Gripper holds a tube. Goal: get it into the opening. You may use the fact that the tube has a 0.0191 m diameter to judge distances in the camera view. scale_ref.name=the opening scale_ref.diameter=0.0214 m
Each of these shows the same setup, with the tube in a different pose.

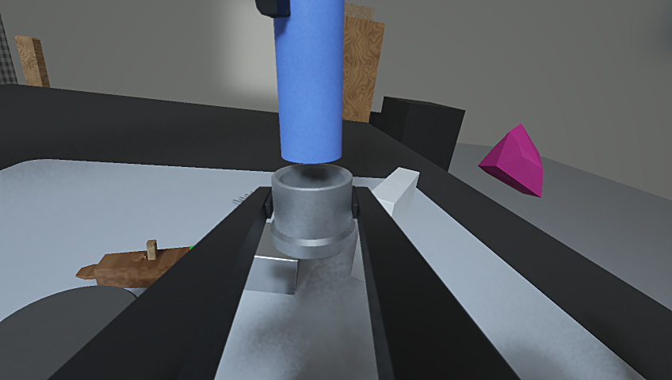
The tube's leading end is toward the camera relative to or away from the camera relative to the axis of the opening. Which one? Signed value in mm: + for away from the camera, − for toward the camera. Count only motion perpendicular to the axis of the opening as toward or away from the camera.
0.0
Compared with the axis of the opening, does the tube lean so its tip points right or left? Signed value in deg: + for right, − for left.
0
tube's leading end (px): (311, 154)
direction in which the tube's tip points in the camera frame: [-0.01, 0.93, 0.37]

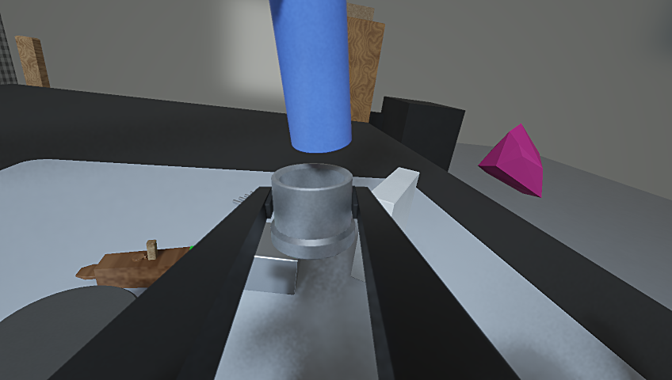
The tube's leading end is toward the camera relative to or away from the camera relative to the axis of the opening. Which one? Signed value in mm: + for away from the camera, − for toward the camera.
1.0
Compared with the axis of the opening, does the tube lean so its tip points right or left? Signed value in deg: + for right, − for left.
5
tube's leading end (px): (321, 139)
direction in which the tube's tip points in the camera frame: [0.07, 0.84, 0.54]

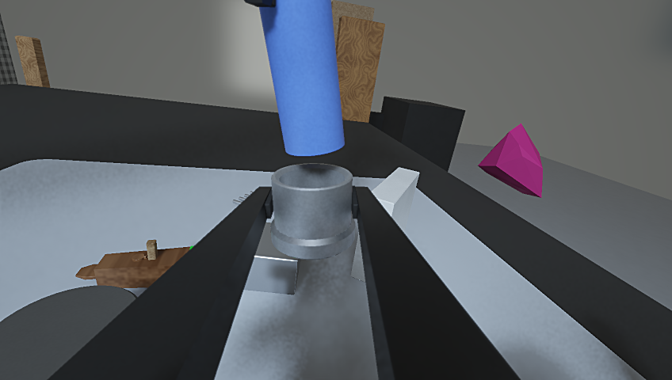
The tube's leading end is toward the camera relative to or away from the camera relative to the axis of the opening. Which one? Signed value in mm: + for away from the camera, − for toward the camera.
1.6
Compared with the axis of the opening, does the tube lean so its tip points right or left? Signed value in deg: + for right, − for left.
7
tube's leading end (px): (315, 146)
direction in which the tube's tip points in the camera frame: [0.11, 0.90, 0.42]

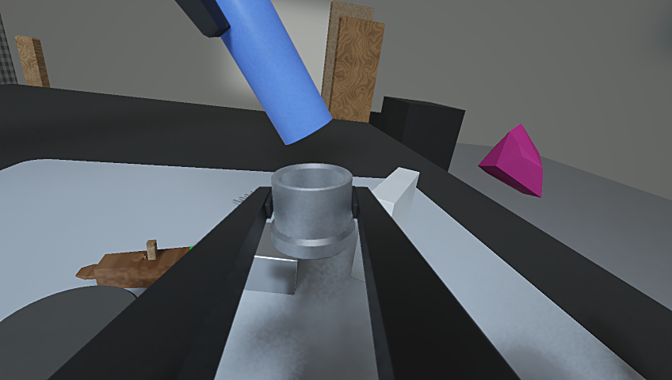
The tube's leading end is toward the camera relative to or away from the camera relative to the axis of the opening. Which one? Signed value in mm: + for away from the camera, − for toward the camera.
12.8
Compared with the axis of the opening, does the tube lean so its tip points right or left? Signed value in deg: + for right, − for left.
28
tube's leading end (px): (308, 131)
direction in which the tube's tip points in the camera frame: [0.47, 0.82, 0.32]

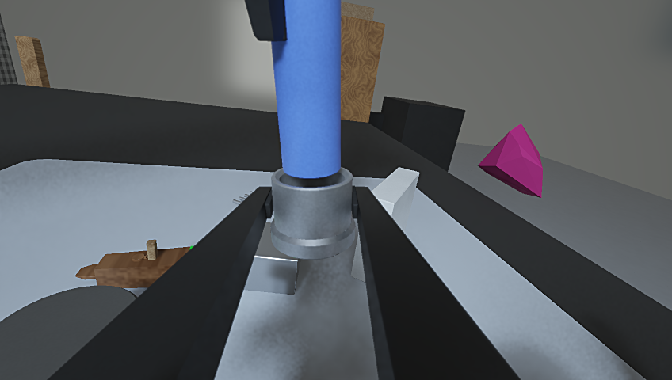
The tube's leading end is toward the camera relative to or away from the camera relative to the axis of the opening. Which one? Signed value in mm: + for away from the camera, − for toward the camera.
1.9
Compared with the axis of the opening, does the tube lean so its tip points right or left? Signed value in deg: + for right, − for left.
1
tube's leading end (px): (312, 166)
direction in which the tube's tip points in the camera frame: [0.01, 0.90, 0.44]

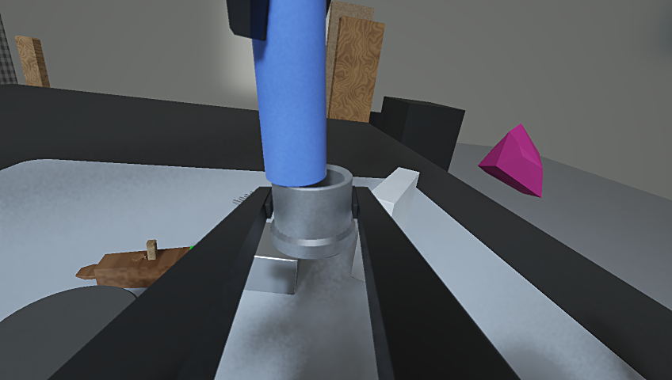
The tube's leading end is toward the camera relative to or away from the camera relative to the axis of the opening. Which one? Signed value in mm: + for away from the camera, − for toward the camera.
-2.5
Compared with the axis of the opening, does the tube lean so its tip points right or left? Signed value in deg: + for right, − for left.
0
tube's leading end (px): (296, 173)
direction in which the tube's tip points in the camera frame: [-0.01, 0.90, 0.43]

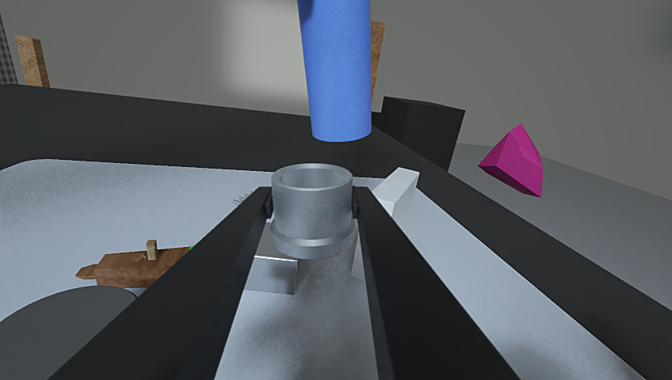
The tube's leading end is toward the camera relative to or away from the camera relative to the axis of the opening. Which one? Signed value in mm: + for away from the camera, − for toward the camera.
3.5
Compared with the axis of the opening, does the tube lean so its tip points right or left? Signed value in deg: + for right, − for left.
5
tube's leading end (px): (341, 131)
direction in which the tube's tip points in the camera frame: [0.07, 0.86, 0.50]
